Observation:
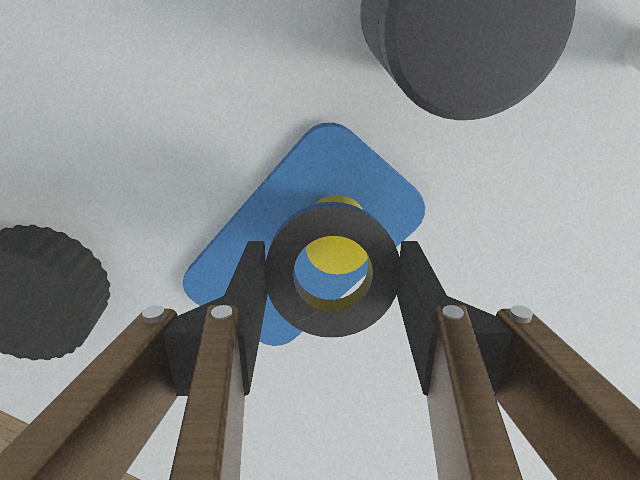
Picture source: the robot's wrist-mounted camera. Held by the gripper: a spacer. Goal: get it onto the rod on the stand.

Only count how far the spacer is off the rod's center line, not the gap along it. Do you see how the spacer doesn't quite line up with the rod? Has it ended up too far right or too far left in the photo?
It's ended up too far left.

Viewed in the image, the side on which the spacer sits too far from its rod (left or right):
Left

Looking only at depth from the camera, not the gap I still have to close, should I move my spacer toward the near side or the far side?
Toward the far side.

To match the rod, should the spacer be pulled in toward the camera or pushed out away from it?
Pushed out

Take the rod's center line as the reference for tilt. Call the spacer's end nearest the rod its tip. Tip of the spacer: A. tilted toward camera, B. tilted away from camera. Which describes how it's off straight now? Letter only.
B

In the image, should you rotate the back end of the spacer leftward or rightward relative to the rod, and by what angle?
Leftward, 2°

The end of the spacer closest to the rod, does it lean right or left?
It leans left.
